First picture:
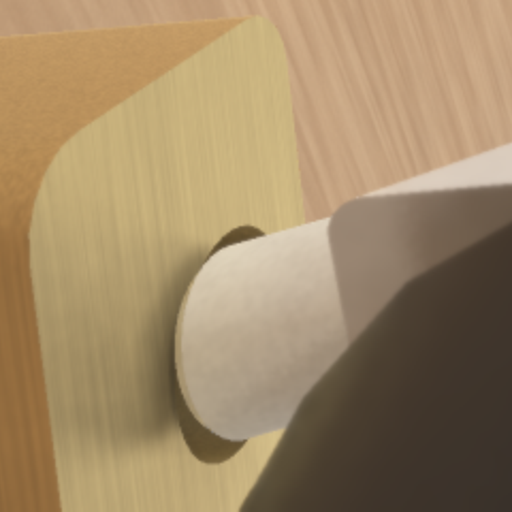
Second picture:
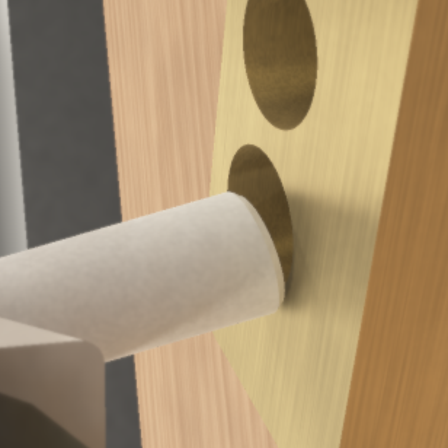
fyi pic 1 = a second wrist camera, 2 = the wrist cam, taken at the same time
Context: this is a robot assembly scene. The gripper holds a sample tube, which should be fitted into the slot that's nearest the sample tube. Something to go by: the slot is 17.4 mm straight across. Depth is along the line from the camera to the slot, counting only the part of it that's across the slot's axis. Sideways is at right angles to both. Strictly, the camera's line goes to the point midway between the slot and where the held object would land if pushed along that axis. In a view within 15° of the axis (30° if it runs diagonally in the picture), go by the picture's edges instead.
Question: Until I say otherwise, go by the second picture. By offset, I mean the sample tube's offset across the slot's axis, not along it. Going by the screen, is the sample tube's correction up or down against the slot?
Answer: The correction is up on the screen.
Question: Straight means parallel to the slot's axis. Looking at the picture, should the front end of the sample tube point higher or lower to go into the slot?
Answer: lower
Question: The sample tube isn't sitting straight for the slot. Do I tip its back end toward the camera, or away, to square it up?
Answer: Toward
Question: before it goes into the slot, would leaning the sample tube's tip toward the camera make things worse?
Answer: yes
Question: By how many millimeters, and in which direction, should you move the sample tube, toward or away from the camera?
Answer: 2 mm away from the camera
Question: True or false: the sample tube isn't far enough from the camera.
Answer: True
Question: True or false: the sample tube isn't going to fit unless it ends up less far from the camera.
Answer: False
